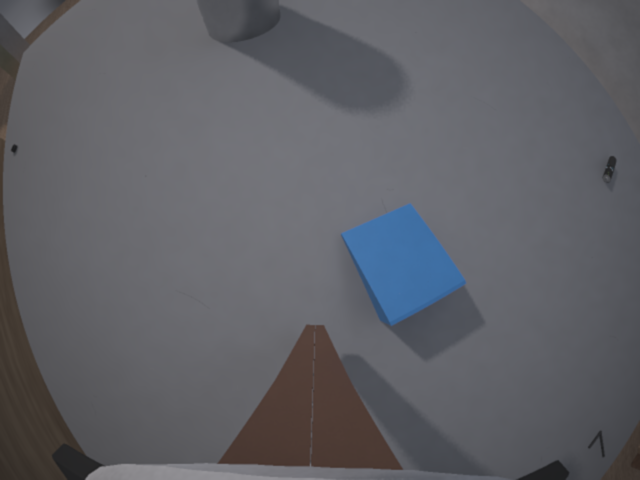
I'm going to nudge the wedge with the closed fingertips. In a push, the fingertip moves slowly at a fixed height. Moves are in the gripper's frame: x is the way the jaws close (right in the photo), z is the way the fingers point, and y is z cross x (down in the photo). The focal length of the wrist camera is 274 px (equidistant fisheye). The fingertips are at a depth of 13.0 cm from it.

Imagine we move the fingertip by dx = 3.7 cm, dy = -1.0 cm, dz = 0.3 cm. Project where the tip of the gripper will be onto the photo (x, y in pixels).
(389, 314)

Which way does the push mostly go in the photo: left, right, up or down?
right

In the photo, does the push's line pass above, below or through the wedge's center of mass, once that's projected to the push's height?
Below it

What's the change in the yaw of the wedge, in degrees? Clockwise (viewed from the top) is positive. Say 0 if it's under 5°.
-10

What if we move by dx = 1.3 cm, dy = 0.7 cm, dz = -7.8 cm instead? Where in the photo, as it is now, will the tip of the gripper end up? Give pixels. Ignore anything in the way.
(358, 474)

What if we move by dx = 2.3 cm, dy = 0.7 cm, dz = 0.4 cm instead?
(358, 341)

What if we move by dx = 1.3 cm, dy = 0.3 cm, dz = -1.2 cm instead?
(343, 350)

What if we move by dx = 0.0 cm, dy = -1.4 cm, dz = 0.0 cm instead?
(315, 307)

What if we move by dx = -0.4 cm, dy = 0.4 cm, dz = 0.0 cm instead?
(306, 339)

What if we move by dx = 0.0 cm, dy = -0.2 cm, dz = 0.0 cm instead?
(315, 329)
